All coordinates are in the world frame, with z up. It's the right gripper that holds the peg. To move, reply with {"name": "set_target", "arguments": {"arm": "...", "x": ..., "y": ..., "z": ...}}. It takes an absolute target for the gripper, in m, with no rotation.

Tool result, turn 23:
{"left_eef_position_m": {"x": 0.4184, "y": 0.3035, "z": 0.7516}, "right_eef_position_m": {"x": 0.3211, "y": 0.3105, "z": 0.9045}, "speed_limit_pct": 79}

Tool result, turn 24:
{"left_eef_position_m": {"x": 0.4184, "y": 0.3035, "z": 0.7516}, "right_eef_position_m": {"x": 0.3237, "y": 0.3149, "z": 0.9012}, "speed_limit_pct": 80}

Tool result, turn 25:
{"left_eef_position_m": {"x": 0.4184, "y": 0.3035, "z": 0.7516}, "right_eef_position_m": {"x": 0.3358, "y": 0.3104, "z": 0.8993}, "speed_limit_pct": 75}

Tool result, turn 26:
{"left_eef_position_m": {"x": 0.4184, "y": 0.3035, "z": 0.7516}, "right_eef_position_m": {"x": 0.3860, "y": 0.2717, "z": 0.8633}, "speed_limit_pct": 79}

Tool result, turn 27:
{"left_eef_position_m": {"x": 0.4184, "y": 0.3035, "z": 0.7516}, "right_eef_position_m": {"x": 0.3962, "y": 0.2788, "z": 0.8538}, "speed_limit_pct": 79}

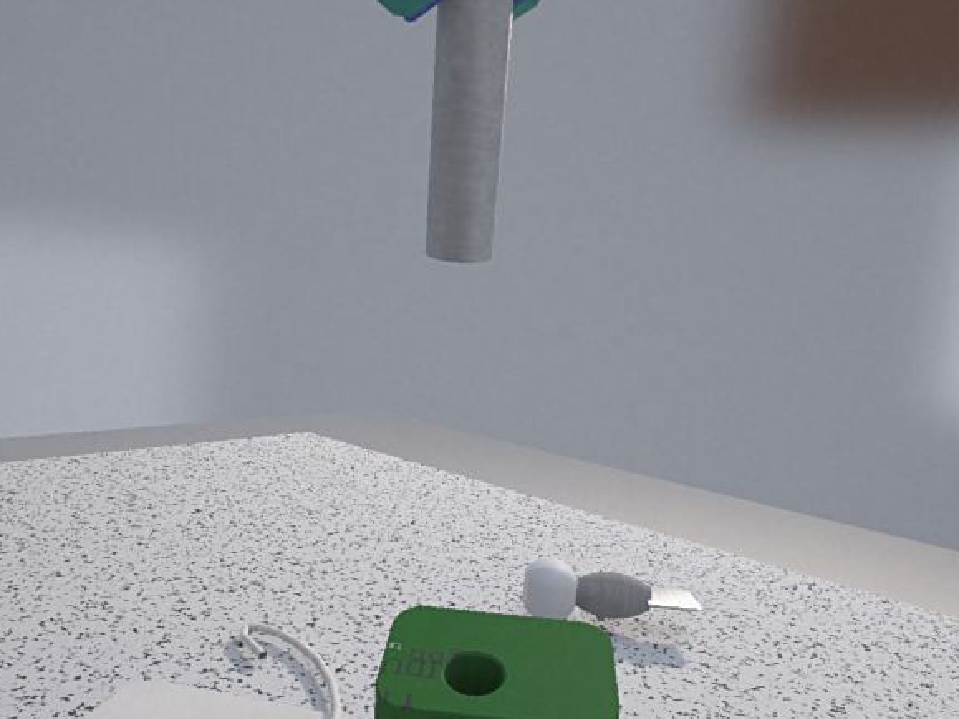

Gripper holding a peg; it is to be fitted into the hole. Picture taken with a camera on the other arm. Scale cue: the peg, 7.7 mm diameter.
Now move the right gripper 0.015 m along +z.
{"name": "set_target", "arguments": {"arm": "right", "x": 0.3962, "y": 0.2788, "z": 0.8688}}
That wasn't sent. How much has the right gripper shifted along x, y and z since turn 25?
{"x": 0.0604, "y": -0.0316, "z": -0.0455}
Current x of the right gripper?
0.3962
